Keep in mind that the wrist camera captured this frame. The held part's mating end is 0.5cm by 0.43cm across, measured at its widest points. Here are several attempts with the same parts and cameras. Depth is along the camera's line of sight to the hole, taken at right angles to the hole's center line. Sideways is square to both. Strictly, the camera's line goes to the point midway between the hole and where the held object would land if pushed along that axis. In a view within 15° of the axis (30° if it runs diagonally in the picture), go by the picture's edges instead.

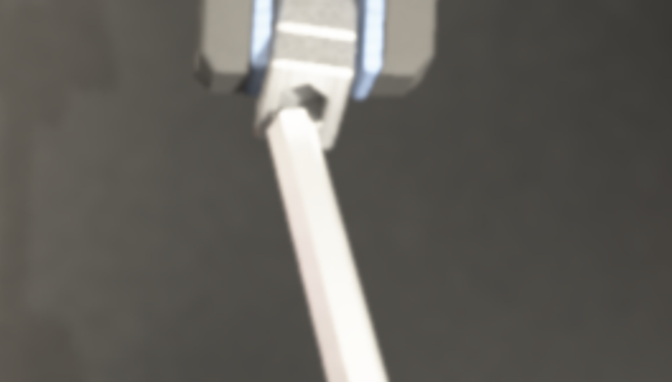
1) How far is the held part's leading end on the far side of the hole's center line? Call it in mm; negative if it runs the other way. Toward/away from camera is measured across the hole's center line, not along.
1.2
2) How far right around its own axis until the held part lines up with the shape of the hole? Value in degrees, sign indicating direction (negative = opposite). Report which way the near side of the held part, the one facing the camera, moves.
-21
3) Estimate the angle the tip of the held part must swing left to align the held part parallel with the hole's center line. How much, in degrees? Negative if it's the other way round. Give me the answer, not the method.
-12
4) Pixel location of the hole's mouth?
(301, 108)
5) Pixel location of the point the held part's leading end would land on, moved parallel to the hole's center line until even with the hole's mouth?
(291, 117)

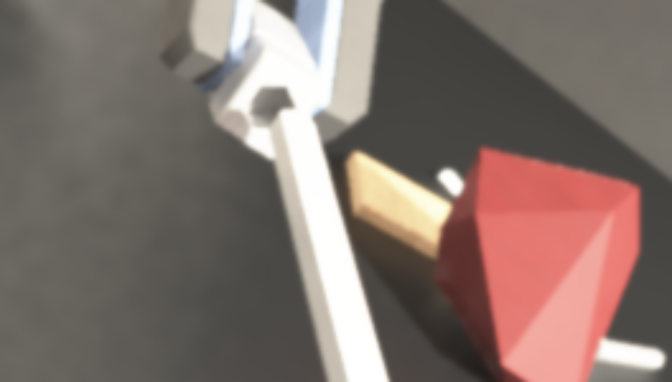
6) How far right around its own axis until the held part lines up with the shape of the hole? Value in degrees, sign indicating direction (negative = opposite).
6
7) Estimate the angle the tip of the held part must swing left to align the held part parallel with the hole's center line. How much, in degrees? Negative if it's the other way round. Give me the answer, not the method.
3
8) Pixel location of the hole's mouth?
(270, 108)
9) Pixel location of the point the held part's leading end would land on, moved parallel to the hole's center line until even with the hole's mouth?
(281, 104)

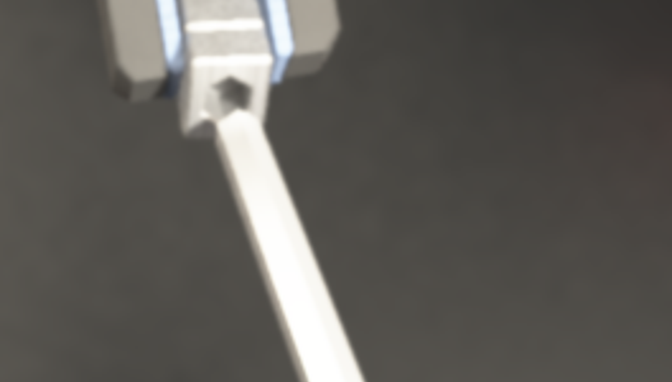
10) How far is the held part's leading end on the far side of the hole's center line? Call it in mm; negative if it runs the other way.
1.2
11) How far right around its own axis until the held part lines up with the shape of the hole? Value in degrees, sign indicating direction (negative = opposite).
4
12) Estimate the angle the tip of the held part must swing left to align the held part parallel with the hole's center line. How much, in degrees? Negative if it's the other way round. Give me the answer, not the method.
-5
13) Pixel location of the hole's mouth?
(227, 100)
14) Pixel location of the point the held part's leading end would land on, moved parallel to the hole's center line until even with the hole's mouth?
(231, 109)

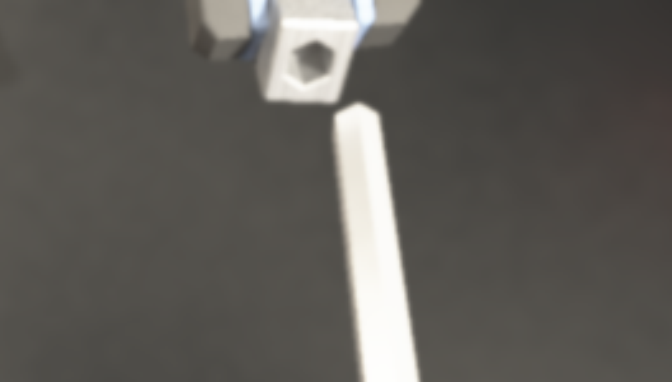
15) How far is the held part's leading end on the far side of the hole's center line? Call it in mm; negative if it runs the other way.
2.6
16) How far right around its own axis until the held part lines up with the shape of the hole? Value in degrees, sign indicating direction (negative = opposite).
8
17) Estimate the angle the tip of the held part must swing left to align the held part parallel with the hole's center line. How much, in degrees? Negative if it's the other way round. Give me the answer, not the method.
5
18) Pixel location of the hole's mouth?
(310, 64)
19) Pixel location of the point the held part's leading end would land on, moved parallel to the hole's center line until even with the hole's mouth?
(339, 73)

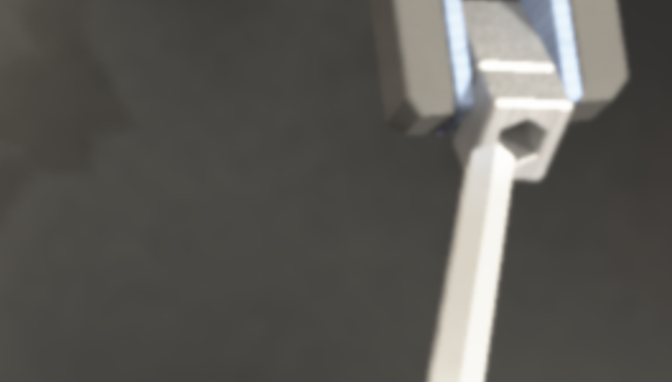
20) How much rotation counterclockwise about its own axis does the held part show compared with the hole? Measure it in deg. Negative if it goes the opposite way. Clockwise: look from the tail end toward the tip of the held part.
0
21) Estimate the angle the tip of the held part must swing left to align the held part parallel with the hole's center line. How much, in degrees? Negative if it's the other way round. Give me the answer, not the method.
13
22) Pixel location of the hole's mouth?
(519, 143)
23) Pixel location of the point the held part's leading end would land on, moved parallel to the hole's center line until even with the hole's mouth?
(481, 142)

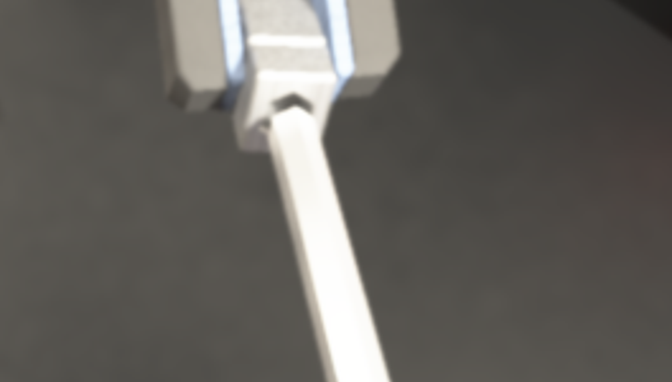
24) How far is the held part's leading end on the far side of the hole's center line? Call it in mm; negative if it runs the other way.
0.0
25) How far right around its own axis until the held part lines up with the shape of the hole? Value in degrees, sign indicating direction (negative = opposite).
0
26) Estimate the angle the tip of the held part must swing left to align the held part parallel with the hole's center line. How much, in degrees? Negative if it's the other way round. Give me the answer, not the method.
0
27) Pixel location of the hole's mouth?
(287, 116)
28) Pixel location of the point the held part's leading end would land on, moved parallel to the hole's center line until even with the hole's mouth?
(287, 116)

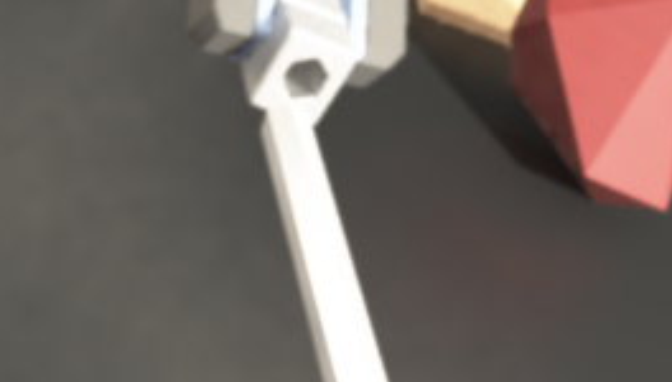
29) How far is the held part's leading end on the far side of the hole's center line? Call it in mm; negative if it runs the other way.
-2.2
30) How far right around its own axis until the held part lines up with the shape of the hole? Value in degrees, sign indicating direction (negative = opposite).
14
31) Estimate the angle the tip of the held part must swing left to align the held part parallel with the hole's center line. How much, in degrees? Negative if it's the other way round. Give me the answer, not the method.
0
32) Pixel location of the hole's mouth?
(303, 80)
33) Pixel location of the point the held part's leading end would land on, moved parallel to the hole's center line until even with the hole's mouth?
(271, 76)

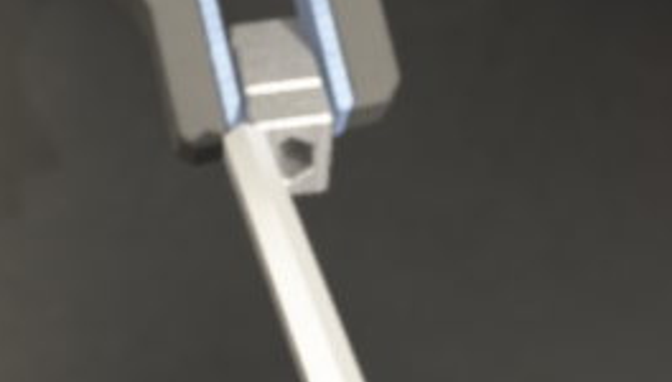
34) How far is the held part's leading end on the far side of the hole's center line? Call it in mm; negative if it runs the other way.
-5.0
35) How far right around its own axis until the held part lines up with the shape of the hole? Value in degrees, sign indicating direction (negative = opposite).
2
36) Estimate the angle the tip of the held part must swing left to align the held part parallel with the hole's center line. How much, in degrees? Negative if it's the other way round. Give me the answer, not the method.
-4
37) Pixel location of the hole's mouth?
(290, 160)
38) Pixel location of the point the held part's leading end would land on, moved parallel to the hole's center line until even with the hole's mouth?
(241, 136)
